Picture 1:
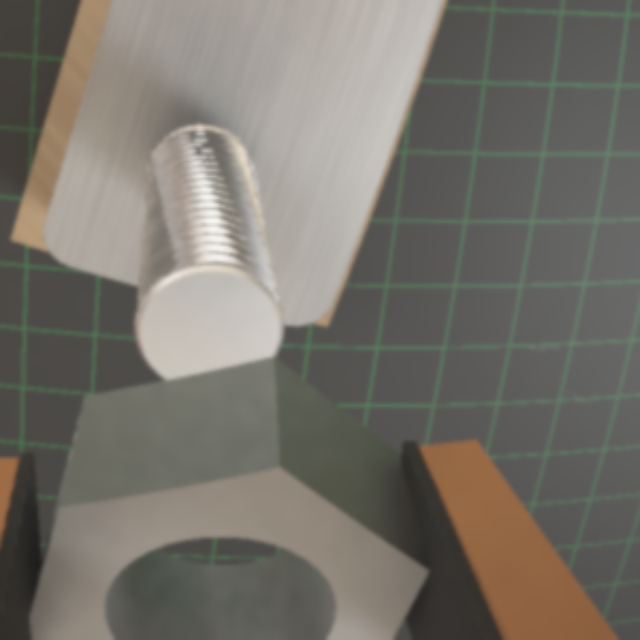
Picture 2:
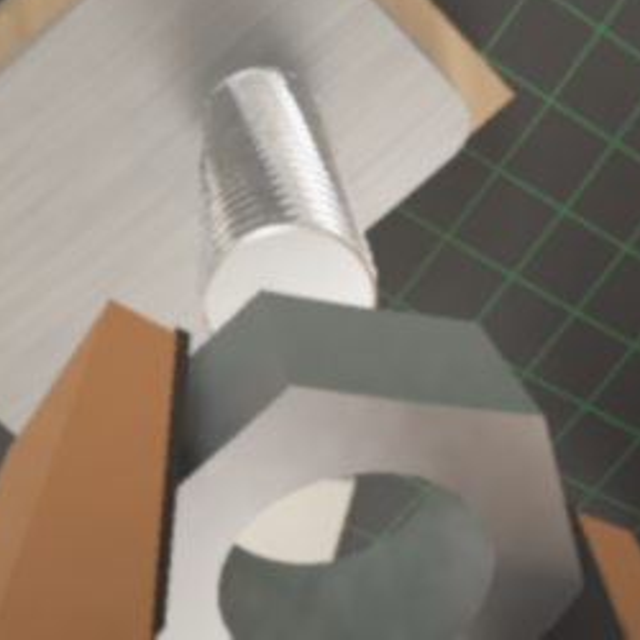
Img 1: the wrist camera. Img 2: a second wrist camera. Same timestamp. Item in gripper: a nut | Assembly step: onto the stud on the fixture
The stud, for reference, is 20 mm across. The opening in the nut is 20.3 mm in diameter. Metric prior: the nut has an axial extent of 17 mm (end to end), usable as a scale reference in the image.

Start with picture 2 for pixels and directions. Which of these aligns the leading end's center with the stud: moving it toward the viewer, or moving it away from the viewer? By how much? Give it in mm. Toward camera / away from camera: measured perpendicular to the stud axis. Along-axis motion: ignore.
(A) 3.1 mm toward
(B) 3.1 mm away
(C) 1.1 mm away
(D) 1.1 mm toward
C
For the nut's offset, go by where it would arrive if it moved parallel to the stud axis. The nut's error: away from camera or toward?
Toward the camera.
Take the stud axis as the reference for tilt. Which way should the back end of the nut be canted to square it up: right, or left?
It should be canted left.
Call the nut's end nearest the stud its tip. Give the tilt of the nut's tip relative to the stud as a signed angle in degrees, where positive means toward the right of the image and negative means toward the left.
-5°
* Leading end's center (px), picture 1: (223, 496)
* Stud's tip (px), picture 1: (209, 332)
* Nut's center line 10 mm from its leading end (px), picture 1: (221, 563)
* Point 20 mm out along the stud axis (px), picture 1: (214, 413)
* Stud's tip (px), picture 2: (289, 304)
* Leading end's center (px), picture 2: (319, 469)
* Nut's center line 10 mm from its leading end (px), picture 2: (340, 533)
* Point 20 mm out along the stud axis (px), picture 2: (303, 395)
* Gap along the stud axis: 34.8 mm
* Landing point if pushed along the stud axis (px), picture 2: (291, 295)
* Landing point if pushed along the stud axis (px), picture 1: (213, 339)
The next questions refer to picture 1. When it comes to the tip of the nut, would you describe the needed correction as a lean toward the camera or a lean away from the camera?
Away
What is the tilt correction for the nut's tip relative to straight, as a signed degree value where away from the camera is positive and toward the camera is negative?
+4°
